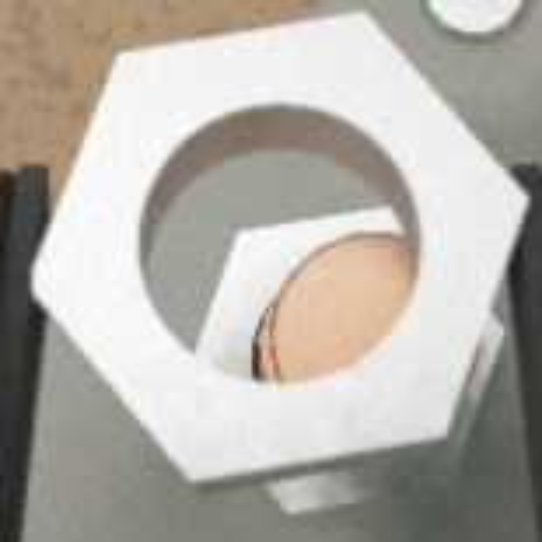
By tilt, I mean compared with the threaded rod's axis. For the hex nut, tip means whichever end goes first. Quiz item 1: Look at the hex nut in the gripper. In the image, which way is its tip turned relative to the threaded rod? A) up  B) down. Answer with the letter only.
B
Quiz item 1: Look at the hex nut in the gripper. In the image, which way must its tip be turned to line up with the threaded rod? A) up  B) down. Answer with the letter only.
A
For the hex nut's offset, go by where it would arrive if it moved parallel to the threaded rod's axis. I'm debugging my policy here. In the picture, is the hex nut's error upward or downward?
Upward
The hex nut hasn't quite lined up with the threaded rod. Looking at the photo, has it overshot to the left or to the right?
It has overshot to the left.
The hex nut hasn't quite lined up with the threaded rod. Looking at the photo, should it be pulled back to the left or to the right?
It should be pulled back to the right.
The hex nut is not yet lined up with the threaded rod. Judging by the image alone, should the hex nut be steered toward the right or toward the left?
Toward the right
